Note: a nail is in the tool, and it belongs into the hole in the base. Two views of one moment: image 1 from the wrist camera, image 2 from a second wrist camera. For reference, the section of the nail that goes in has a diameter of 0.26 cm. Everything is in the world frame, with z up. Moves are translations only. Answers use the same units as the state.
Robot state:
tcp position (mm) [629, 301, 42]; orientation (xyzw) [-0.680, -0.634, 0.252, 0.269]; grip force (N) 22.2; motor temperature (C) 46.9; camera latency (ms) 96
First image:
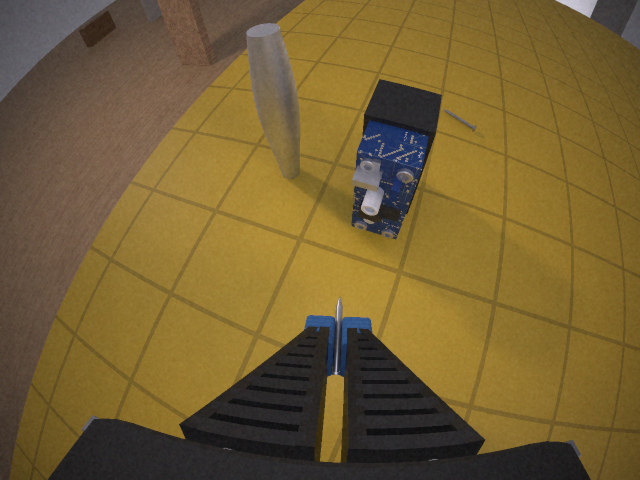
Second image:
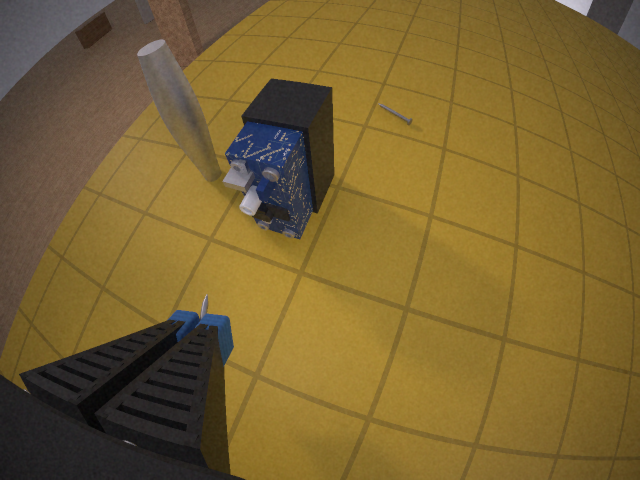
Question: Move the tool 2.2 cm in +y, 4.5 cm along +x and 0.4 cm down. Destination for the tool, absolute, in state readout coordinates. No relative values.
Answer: [674, 323, 38]

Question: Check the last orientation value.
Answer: [-0.680, -0.634, 0.252, 0.269]
